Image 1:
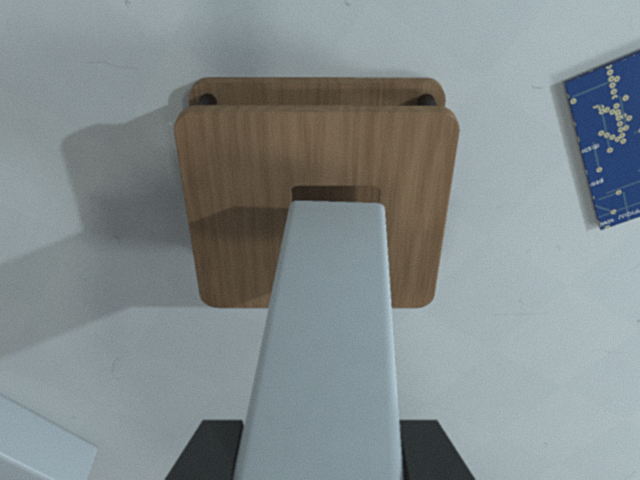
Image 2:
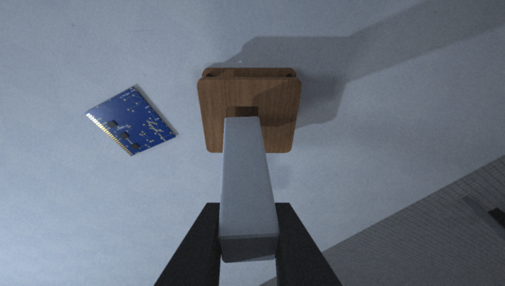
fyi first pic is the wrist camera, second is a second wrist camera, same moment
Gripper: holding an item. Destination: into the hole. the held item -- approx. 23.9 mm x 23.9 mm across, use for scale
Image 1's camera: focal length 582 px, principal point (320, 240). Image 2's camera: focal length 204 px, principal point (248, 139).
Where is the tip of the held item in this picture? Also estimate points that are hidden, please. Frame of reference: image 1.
(336, 240)
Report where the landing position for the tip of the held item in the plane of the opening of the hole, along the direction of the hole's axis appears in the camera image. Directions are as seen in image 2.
(242, 122)
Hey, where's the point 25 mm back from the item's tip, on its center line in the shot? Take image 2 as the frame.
(243, 154)
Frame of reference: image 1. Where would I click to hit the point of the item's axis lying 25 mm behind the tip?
(332, 300)
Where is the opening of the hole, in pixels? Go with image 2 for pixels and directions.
(242, 120)
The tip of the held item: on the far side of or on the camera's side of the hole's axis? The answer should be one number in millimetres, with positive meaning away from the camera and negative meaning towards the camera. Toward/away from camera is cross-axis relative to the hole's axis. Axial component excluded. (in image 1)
-2
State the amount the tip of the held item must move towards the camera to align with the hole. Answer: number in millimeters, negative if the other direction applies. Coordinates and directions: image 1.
-2
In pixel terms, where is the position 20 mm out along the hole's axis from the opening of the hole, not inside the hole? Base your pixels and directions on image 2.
(242, 135)
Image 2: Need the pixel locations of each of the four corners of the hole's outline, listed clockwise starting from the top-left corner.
(225, 106), (259, 106), (258, 133), (227, 133)
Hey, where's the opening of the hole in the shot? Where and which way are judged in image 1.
(334, 223)
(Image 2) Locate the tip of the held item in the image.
(242, 130)
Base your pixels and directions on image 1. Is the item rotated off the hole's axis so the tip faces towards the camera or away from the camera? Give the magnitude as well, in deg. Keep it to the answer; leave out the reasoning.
3° away
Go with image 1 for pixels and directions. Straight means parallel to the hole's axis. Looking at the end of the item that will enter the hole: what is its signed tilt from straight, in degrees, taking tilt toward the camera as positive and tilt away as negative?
-3°
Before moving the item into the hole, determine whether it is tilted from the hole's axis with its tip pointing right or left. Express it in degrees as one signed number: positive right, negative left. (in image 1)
+3
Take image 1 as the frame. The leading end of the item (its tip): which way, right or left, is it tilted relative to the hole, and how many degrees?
Right, 3°
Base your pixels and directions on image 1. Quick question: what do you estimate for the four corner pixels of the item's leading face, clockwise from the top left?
(293, 201), (381, 204), (376, 275), (295, 273)
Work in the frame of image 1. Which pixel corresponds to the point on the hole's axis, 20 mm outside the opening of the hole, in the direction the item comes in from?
(336, 268)
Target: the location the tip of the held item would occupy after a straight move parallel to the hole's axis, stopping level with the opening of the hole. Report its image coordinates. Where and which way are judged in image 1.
(335, 218)
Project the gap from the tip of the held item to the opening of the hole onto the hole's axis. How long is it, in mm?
11 mm
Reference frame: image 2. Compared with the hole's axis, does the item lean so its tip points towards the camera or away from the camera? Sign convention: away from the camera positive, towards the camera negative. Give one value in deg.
-2
